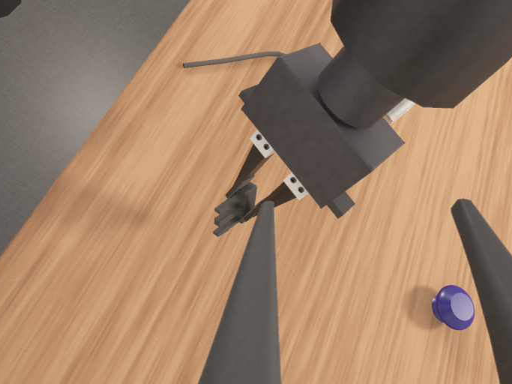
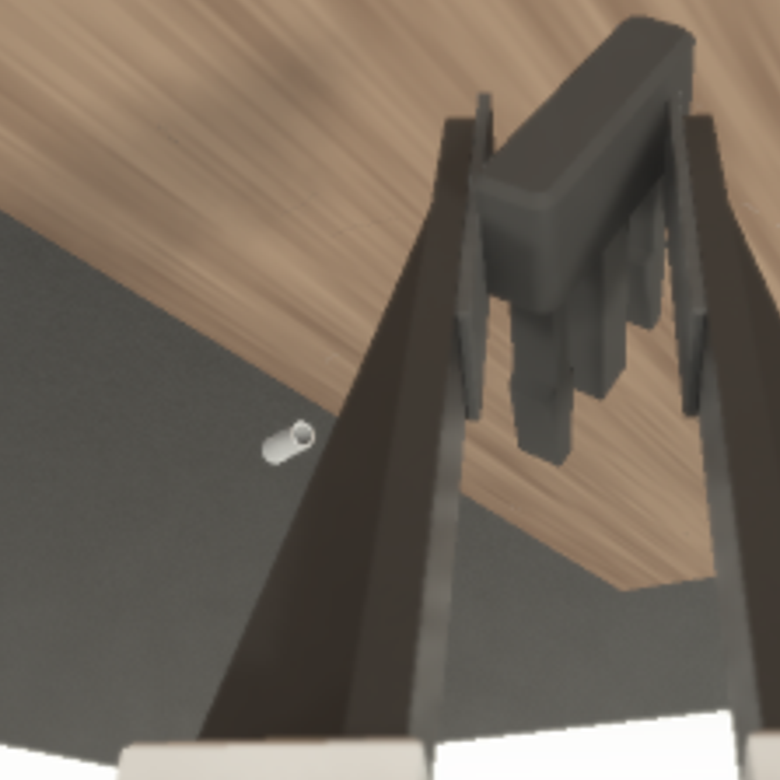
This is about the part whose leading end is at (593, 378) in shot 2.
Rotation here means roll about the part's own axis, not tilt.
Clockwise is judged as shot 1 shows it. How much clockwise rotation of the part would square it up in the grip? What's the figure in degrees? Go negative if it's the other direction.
29

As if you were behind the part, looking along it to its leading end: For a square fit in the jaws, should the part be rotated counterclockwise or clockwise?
Counterclockwise
